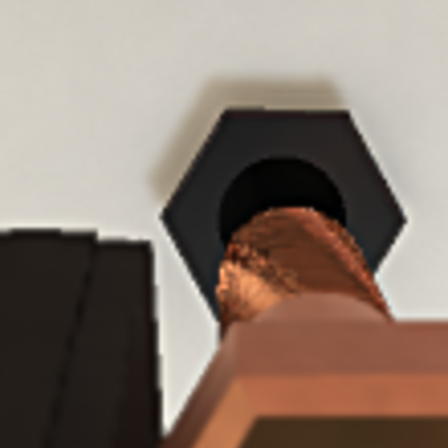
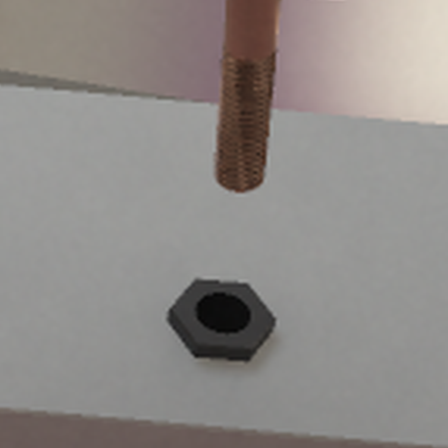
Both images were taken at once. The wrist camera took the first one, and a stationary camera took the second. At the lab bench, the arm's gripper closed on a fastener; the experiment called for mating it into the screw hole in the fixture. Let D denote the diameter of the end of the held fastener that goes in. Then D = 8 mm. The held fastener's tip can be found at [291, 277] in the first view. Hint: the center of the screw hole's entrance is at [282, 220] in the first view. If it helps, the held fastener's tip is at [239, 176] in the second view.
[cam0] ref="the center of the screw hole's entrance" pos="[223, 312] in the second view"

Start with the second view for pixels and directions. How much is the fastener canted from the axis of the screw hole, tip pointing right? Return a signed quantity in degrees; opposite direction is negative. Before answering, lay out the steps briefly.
Tip at [239, 176]
30 mm back along its center line: [251, 25]
If it were straight, that would be at [271, 26]
The difference has a component of 19.5 px left
At about 6.99 px/mm, that's 19.5 / 6.99 = 2.8 mm
Its rear end leans asin(2.8 / 30) = 5° that way, so its tip points right
Answer: 5
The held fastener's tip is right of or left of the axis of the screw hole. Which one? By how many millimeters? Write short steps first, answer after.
Tip at [239, 176], screw hole at [223, 312]
Gap along the axis ≈ 32.3 mm
Pushed straight in, it lands at [209, 316]
Its miss has a component of 12.6 px left
Scale that way ≈ 6.06 px/mm
Offset = 12.6 / 6.06 = 2.1 mm
Answer: 2.1 mm left
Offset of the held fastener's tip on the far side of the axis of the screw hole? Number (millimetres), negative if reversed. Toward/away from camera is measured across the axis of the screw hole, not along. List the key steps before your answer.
Tip at [239, 176], screw hole at [223, 312]
Gap along the axis ≈ 32.3 mm
Pushed straight in, it lands at [209, 316]
Its miss has a component of 6.8 px towards the camera
Scale that way ≈ 4.32 px/mm
Offset = 6.8 / 4.32 = 1.6 mm
Answer: -1.6
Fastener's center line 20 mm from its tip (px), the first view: [310, 355]
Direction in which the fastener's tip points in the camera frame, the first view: [-0.08, -0.01, 1.00]
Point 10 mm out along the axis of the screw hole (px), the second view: [232, 271]
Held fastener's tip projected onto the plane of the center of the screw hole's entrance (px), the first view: [314, 204]
